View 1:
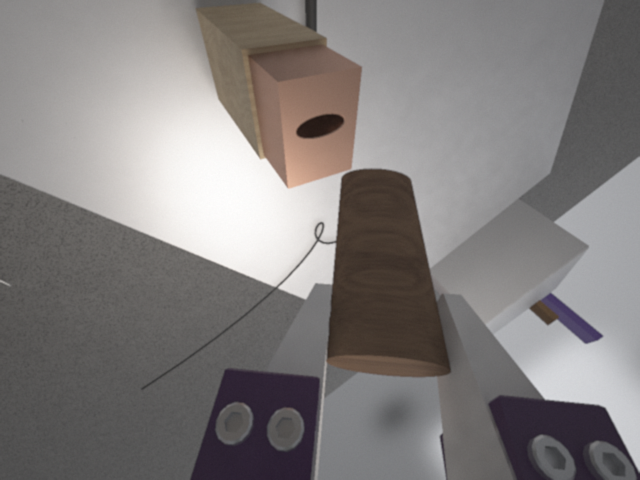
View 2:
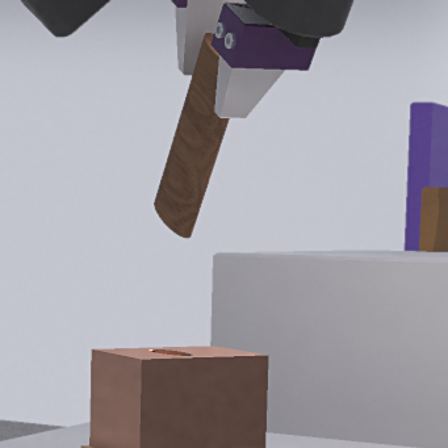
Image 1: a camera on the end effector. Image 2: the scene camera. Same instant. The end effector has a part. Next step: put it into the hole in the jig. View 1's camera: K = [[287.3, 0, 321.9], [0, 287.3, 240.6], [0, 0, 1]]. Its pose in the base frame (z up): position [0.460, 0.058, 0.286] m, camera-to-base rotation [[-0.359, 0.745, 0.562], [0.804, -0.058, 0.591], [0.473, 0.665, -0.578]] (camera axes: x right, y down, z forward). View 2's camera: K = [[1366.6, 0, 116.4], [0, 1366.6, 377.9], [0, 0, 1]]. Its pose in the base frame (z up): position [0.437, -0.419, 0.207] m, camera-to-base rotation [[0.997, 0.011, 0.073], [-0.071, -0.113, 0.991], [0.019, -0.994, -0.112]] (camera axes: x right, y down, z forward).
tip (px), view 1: (376, 180)
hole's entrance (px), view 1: (321, 126)
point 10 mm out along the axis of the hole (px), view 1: (330, 134)
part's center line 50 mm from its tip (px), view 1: (381, 276)
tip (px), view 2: (172, 218)
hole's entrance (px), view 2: (170, 352)
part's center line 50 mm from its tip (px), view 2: (206, 111)
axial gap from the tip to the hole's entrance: 56.3 mm
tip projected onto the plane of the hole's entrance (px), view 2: (169, 353)
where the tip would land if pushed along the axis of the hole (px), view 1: (314, 123)
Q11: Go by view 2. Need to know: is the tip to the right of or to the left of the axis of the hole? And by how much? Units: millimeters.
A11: left, 0.3 mm
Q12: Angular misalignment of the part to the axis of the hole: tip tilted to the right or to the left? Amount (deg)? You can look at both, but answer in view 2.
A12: left, 14°
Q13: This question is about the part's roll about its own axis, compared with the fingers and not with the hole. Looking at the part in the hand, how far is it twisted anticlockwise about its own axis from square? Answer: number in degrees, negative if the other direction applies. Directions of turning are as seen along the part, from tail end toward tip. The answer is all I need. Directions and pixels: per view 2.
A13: 0
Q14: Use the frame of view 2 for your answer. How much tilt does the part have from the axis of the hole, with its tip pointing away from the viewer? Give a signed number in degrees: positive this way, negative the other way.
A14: +31
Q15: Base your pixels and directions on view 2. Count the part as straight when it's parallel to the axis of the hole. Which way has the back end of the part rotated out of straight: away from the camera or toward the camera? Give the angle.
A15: Toward the camera, 31°
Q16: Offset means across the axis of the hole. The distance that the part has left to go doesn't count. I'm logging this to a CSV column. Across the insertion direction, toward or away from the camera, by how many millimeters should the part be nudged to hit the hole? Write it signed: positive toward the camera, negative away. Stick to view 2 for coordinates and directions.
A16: -4.9
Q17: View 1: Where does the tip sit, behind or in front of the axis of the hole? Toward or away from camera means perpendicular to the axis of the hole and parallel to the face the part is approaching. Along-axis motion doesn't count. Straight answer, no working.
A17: in front
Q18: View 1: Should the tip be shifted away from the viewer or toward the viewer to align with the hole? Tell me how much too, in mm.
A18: away, 4.7 mm
